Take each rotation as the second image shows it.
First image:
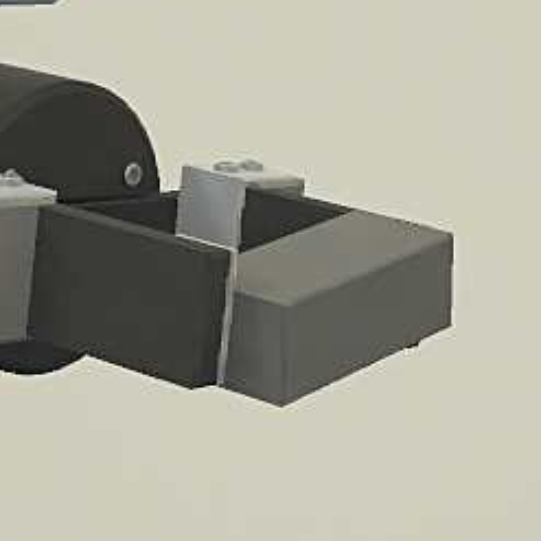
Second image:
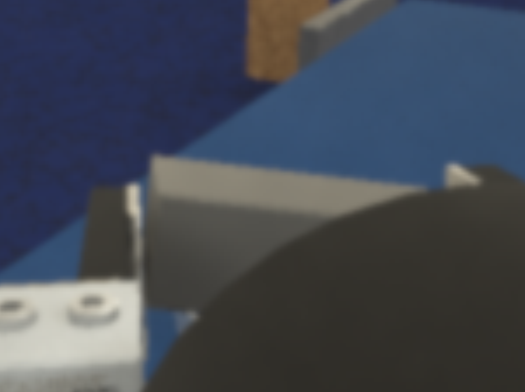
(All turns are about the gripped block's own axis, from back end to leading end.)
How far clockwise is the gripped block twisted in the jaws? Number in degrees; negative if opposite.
10

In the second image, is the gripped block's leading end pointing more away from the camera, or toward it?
away
